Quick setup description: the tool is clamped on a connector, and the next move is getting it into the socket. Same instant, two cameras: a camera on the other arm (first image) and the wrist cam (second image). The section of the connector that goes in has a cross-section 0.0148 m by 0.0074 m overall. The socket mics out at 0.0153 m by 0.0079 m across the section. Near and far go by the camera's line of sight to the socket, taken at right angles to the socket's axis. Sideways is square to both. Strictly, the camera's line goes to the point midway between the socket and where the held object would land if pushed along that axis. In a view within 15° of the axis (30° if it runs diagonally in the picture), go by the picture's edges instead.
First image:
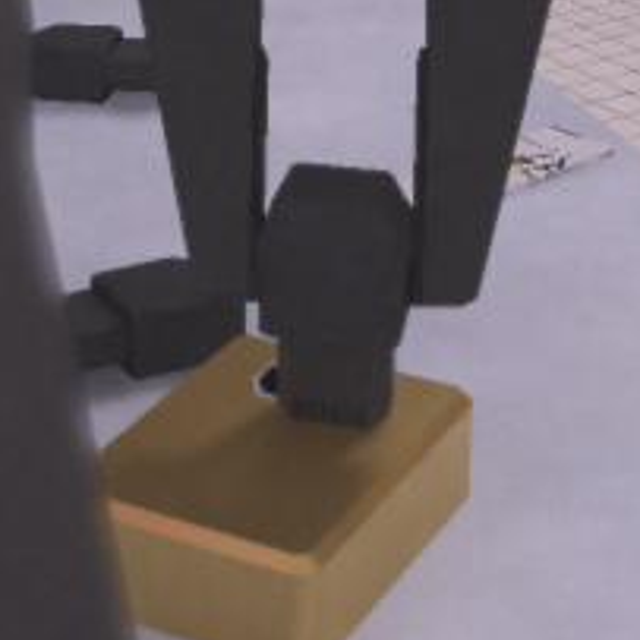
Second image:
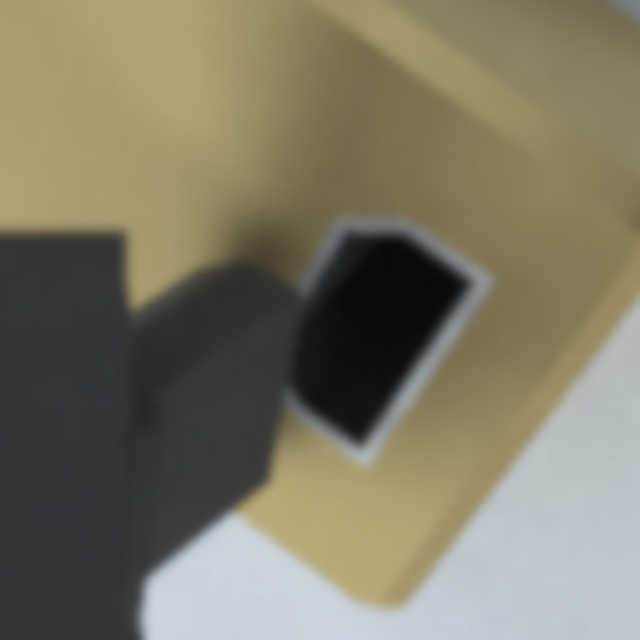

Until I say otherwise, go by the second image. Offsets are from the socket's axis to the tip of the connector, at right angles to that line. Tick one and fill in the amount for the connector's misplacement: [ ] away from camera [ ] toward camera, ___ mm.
Away from camera, 7 mm
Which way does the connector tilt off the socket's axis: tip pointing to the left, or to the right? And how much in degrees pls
Right, 8°
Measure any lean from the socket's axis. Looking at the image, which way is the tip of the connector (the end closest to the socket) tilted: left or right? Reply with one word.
right
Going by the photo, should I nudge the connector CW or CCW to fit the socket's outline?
Nudge it 17° CW.
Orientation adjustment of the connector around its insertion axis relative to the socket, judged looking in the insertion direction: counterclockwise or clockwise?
clockwise
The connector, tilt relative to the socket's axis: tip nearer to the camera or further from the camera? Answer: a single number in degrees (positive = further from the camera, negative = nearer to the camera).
-6
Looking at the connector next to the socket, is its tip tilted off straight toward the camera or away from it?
Its tip is tilted off toward the camera.
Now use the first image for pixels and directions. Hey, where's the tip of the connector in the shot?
(333, 408)
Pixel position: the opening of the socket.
(309, 389)
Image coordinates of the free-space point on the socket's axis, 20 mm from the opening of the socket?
(310, 256)
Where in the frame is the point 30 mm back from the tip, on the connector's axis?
(336, 220)
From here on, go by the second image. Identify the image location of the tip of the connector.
(240, 361)
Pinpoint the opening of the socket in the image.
(362, 331)
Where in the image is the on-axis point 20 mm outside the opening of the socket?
(203, 512)
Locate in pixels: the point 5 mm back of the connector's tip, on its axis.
(188, 397)
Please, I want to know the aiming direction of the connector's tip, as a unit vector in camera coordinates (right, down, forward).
[0.60, -0.44, 0.66]
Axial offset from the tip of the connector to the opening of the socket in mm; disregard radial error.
1 mm
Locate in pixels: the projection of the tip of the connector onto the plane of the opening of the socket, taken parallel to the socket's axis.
(250, 350)
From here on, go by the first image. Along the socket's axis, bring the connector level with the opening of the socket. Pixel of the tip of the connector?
(333, 417)
